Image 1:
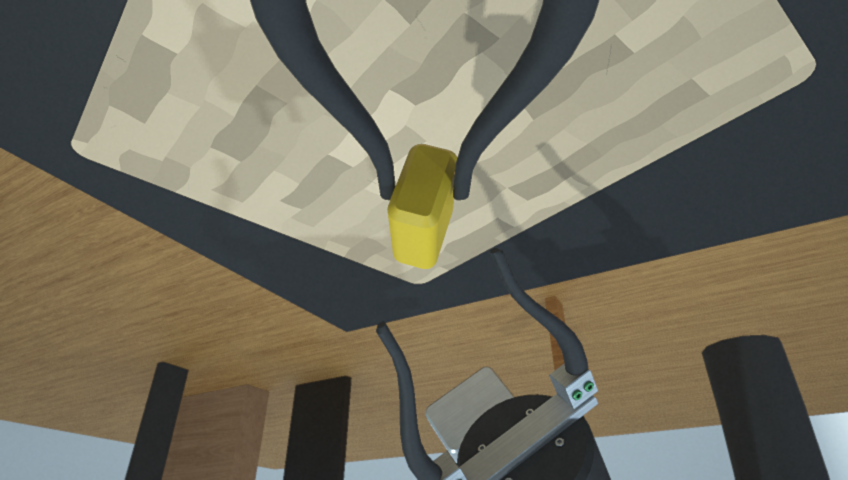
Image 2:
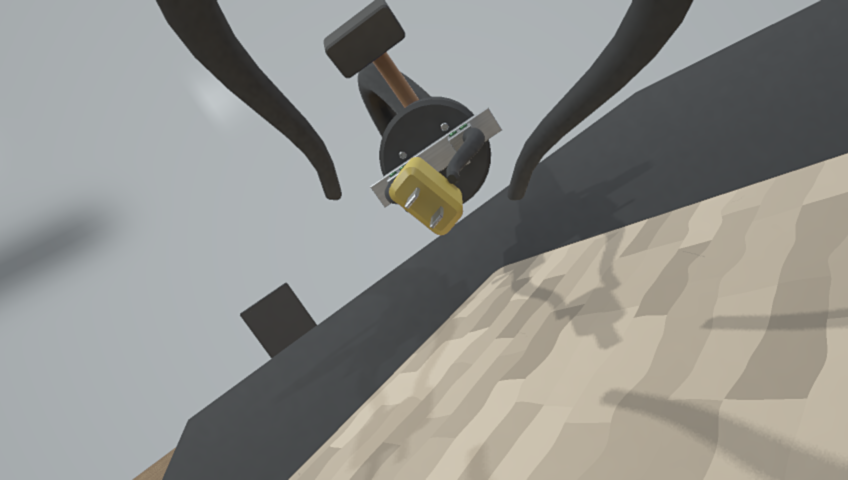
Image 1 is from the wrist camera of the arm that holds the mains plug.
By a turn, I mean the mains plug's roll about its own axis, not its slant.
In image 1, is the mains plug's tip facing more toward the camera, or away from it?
away
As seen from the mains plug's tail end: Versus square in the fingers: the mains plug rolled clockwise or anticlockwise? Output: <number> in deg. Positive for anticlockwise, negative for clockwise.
-17
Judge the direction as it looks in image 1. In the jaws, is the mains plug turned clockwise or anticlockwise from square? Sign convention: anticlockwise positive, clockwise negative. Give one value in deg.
-17
